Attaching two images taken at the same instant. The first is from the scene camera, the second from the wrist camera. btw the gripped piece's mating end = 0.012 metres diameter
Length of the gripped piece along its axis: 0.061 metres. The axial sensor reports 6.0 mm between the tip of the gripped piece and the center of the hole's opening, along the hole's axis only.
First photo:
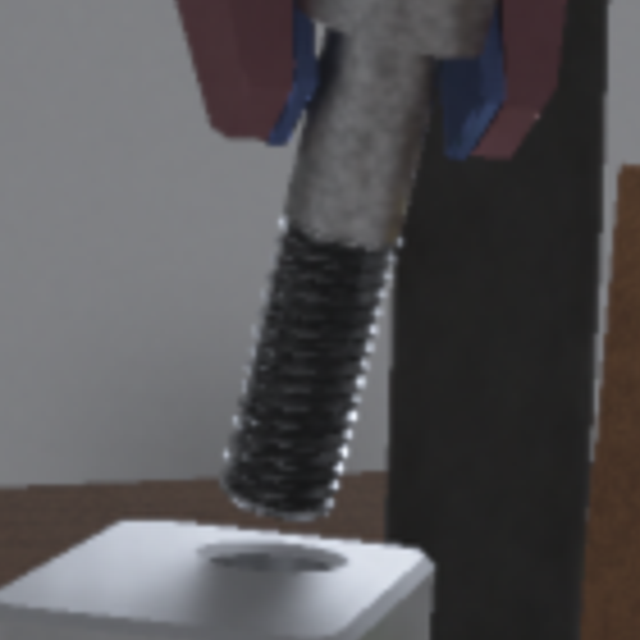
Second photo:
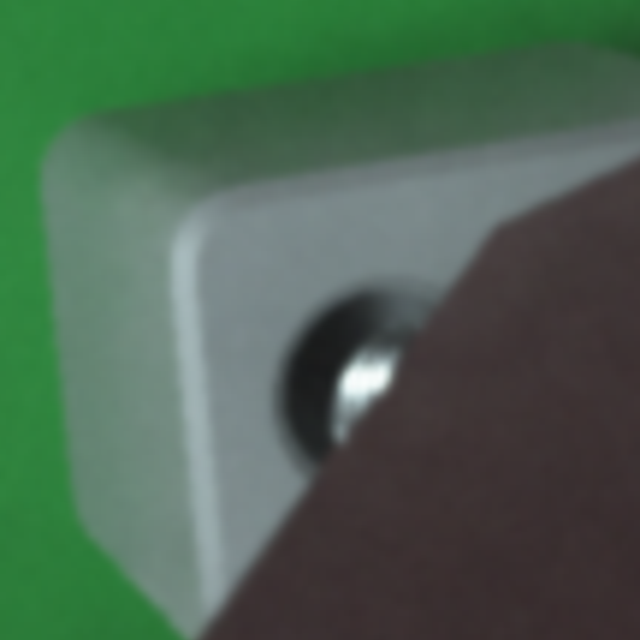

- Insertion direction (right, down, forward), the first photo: [-0.09, 0.98, 0.18]
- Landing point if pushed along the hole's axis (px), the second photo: x=379, y=392
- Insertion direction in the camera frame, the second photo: [-0.46, -0.09, 0.88]
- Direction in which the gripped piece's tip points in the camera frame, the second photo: [-0.57, 0.13, 0.82]
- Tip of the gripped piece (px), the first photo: x=275, y=498
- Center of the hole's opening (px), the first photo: x=272, y=556
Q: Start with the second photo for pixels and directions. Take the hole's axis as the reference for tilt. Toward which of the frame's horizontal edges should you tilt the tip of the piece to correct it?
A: Toward the top edge
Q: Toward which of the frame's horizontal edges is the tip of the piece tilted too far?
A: Toward the bottom edge
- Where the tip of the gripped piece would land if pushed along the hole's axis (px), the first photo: x=271, y=555
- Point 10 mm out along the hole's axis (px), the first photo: x=278, y=459
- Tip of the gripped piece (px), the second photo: x=411, y=413
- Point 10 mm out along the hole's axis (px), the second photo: x=436, y=424
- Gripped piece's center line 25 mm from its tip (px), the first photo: x=330, y=268
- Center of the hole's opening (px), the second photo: x=383, y=389
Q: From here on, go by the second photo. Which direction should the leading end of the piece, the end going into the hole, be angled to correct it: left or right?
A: right
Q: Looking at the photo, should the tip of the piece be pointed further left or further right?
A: It should be pointed further right.
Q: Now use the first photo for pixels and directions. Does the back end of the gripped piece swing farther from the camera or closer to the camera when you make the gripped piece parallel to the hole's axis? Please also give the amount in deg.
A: 11° farther
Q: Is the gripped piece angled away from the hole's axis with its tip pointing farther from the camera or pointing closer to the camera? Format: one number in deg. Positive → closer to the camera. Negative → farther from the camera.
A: -11
